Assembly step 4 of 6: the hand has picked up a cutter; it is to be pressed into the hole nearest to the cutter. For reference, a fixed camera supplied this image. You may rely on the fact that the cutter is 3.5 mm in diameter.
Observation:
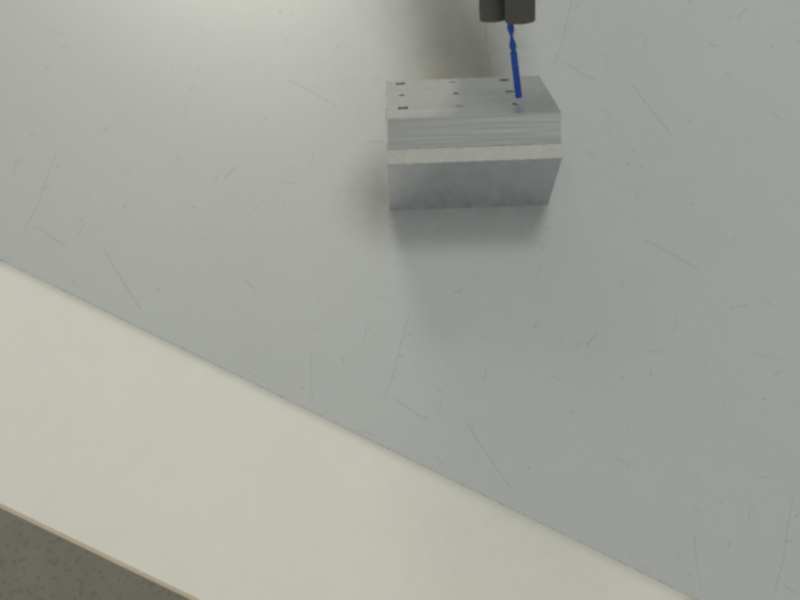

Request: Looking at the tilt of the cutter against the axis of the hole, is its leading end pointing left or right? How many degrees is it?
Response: Right, 7.0°

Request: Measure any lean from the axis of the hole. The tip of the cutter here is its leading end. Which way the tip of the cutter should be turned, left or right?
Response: It should be turned to the left.

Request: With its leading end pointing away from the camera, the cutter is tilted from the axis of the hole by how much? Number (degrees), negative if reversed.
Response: -3.5
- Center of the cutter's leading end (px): (518, 97)
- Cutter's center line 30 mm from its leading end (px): (511, 37)
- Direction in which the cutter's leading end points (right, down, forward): [0.15, 0.94, 0.31]
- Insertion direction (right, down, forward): [0.03, 0.92, 0.38]
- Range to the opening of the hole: 61.5 cm
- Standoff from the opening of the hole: 3 mm
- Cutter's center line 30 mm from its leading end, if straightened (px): (519, 37)
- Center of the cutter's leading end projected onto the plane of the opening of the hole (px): (518, 103)
